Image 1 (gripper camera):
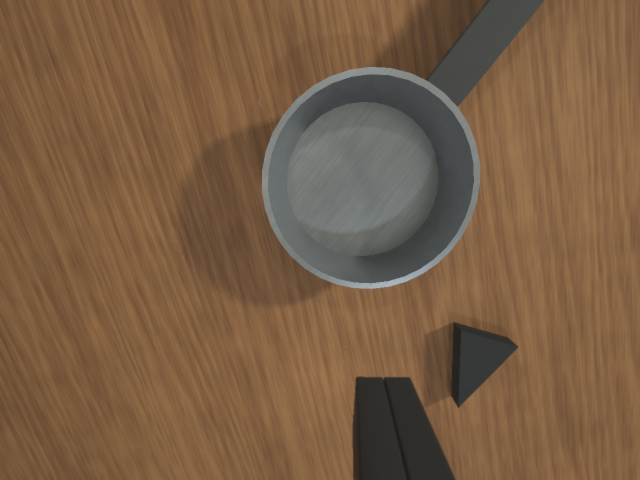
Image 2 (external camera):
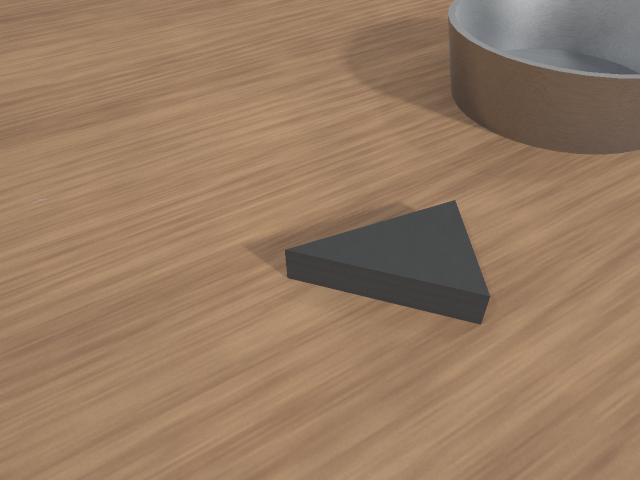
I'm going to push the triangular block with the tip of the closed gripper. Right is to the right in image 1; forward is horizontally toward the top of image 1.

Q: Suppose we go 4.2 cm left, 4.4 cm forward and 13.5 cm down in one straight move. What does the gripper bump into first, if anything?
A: The pan
